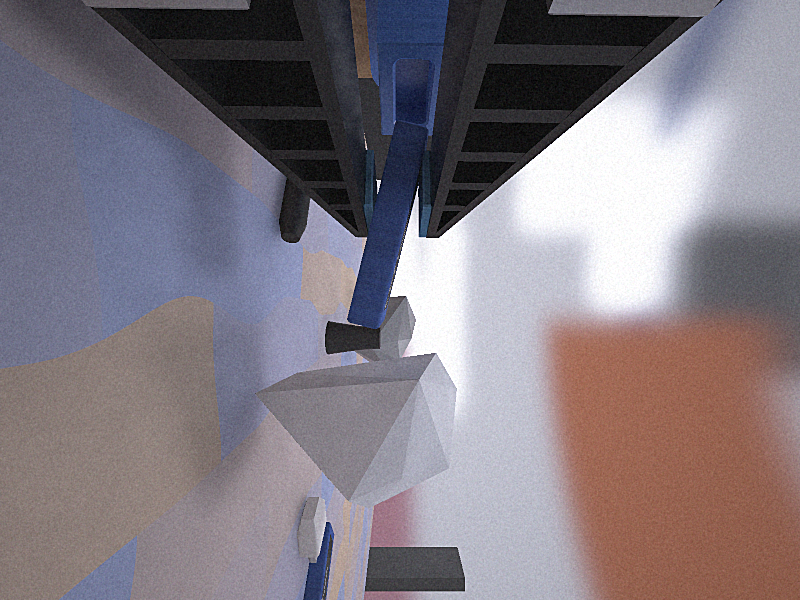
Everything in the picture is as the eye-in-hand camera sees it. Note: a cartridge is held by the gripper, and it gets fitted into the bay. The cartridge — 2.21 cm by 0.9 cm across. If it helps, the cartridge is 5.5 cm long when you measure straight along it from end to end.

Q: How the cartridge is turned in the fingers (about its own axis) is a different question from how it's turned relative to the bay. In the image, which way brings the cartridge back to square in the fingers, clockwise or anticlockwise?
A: clockwise
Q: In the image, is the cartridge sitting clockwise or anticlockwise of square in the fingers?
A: anticlockwise
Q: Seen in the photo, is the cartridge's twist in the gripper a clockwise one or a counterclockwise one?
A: It's a counterclockwise twist.
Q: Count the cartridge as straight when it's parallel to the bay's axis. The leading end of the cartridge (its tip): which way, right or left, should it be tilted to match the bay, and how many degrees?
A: Left, 14.6°
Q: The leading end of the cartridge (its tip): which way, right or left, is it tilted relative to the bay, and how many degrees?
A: Right, 14.6°
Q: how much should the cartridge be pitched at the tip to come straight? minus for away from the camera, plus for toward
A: -18.3°
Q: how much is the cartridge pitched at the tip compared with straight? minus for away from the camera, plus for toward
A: +18.3°
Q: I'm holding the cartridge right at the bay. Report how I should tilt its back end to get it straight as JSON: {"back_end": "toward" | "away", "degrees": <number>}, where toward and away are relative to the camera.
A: {"back_end": "toward", "degrees": 18.3}
